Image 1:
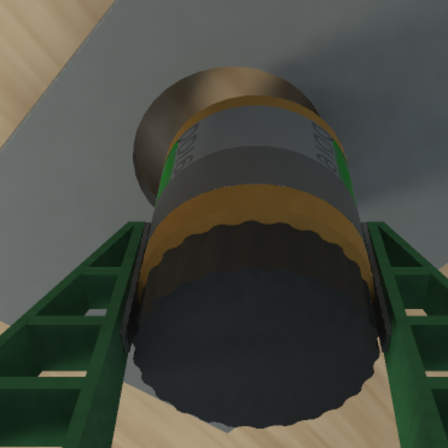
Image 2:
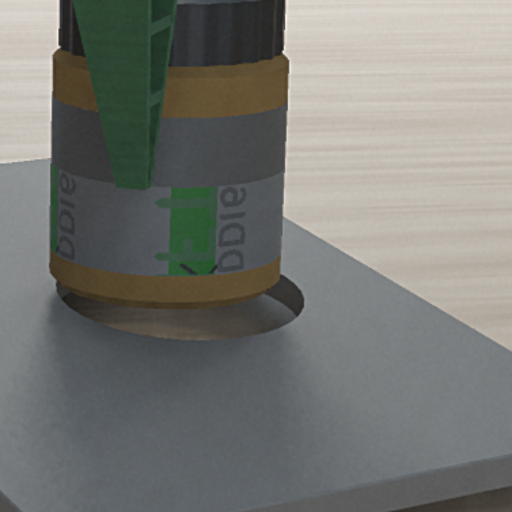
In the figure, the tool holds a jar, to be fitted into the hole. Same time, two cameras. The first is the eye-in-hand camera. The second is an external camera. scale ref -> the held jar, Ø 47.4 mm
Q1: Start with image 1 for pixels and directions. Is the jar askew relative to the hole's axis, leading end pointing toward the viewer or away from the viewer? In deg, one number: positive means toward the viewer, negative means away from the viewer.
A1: 3

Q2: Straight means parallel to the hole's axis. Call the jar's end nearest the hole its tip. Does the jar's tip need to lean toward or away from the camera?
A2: It needs to lean away from the camera.

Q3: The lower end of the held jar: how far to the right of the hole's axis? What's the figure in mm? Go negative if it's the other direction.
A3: 6

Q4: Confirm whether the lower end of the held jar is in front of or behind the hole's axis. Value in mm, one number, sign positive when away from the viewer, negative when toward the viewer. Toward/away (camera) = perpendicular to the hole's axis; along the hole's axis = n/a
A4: 3

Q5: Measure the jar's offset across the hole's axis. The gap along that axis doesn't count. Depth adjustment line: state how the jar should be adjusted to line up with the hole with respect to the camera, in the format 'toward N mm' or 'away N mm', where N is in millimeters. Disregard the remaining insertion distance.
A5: toward 3 mm
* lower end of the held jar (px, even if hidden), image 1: (255, 173)
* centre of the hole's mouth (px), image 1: (231, 160)
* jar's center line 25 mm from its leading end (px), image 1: (255, 234)
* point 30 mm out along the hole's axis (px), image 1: (239, 224)
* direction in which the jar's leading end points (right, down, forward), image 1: [0.00, -0.60, 0.80]
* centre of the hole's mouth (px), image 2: (180, 291)
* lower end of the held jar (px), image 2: (164, 280)
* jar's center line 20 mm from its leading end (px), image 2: (166, 185)
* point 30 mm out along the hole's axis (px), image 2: (190, 154)
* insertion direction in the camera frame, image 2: [-0.05, 0.93, 0.36]
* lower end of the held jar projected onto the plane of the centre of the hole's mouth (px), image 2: (162, 299)
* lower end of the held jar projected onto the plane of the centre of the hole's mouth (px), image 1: (254, 165)
